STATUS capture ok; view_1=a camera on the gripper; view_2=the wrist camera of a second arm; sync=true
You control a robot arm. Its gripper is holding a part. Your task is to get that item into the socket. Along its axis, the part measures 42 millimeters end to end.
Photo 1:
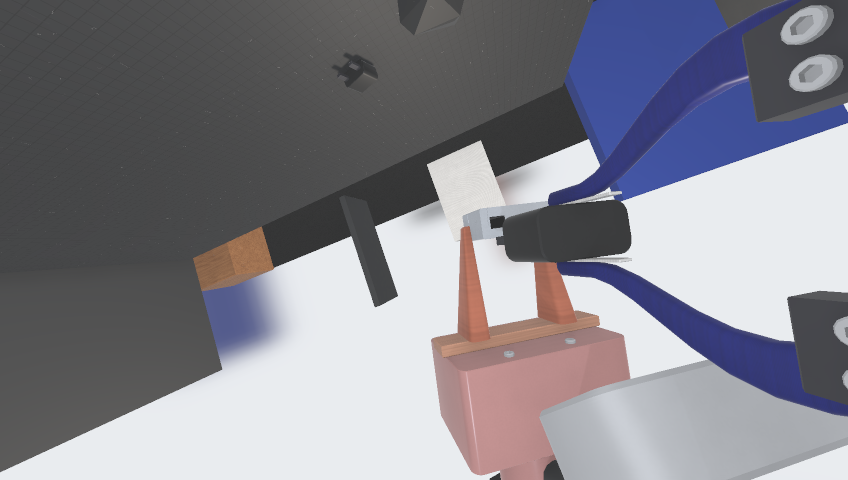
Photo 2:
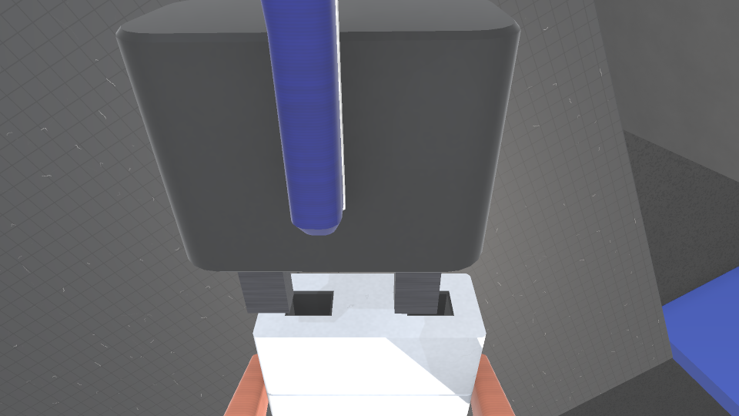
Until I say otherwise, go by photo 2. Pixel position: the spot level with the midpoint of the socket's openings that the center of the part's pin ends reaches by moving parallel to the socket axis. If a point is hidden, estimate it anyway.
(344, 346)
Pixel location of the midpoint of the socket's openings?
(369, 302)
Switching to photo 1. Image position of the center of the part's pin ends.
(523, 238)
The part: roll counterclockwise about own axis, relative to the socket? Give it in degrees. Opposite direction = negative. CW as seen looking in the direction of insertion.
-1
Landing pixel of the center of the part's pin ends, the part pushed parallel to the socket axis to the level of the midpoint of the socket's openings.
(512, 239)
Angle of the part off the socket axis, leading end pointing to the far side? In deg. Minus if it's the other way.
1
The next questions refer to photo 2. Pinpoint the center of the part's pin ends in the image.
(342, 305)
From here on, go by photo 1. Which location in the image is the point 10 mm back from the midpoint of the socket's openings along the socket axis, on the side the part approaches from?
(528, 217)
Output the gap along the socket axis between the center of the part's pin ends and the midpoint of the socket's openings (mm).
9.8 mm
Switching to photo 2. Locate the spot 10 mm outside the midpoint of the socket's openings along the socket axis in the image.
(369, 262)
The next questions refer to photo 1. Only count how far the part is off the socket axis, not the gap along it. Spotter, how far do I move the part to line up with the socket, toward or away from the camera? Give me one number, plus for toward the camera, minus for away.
-4.5 mm
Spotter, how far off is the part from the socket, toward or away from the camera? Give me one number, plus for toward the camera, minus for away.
+4.5 mm
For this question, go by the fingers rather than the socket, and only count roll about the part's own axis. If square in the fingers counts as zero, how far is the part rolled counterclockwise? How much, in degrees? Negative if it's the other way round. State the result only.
0
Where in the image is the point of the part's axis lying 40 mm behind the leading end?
(582, 230)
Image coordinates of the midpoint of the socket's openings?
(517, 219)
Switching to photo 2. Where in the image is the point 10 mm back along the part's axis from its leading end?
(339, 256)
